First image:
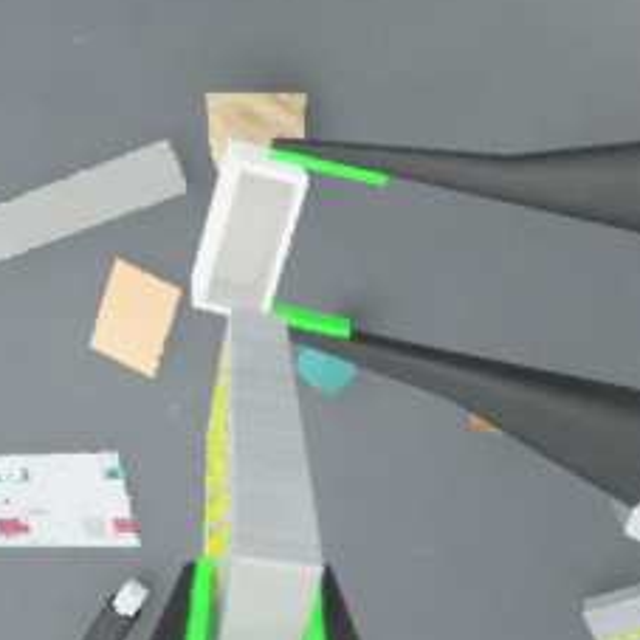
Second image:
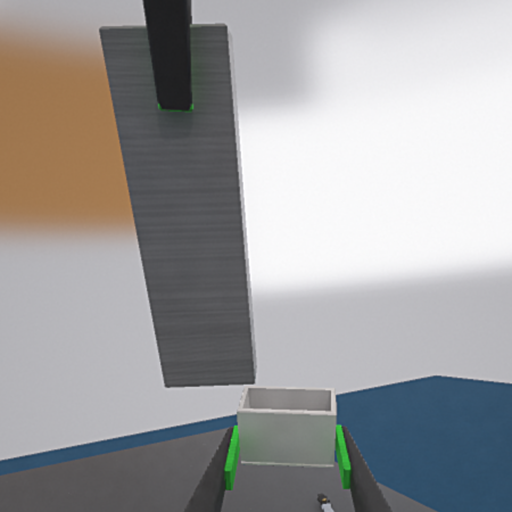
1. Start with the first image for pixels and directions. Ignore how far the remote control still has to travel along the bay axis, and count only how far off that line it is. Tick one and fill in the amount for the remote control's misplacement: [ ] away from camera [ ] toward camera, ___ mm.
Away from camera, 27.3 mm
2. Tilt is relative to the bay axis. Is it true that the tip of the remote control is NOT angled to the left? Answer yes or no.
yes
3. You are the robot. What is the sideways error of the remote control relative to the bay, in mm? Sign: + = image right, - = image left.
-6.1 mm
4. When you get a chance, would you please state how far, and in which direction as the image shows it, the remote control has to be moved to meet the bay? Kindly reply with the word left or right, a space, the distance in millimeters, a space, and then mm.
right 6.1 mm
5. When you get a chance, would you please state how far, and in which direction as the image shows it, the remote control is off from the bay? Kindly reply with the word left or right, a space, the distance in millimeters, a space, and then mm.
left 6.1 mm
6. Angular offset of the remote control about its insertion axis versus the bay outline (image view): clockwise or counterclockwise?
counterclockwise
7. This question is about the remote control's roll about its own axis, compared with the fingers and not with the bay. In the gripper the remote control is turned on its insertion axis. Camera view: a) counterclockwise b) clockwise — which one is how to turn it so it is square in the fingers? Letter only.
a
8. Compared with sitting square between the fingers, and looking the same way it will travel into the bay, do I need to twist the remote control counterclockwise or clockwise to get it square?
counterclockwise
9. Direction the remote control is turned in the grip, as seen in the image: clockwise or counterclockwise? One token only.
clockwise
